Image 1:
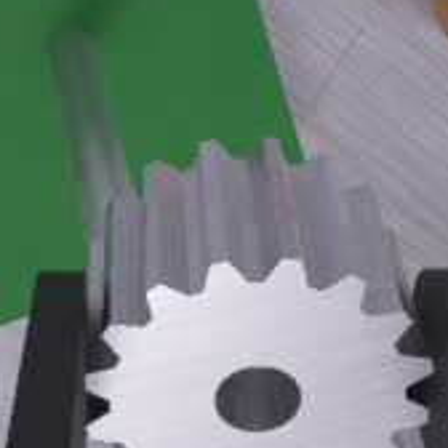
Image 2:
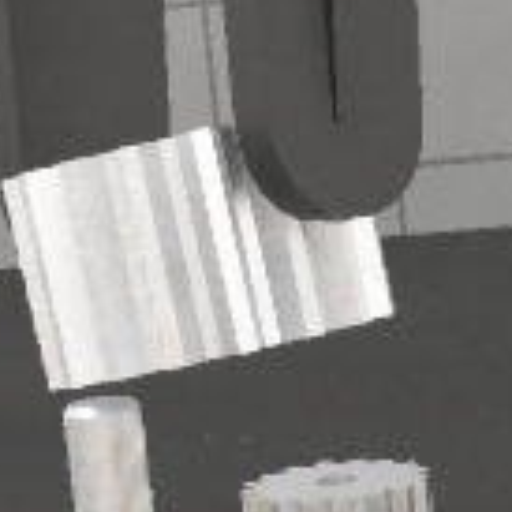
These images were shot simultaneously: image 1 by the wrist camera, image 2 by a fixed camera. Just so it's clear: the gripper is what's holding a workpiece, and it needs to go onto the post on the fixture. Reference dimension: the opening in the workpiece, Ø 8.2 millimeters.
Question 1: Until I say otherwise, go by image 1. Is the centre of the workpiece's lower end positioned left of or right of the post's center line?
Right
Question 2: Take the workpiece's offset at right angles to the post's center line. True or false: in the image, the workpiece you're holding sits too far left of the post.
False
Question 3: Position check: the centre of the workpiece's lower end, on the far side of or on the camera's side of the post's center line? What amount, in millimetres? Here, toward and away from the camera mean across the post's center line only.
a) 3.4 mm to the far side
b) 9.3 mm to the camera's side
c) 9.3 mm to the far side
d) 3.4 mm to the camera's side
d
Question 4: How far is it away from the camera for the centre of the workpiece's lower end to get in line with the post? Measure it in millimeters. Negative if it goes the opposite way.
3.4
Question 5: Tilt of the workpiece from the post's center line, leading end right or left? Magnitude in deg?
9° right
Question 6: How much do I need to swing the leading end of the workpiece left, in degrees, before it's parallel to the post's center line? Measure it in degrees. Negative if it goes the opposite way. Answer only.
9
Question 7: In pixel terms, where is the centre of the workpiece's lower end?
[241, 265]
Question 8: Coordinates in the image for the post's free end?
[133, 299]
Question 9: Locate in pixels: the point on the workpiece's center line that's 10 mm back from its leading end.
[249, 329]
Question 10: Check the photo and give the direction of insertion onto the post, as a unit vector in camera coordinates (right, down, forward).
[-0.18, -0.43, 0.89]
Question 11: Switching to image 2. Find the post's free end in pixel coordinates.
[100, 402]
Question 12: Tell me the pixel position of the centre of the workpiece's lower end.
[222, 350]
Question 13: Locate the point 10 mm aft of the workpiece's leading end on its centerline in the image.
[199, 244]
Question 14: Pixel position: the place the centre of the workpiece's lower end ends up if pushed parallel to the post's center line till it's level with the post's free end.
[228, 396]
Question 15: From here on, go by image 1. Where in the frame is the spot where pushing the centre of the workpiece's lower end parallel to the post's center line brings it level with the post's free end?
[232, 241]
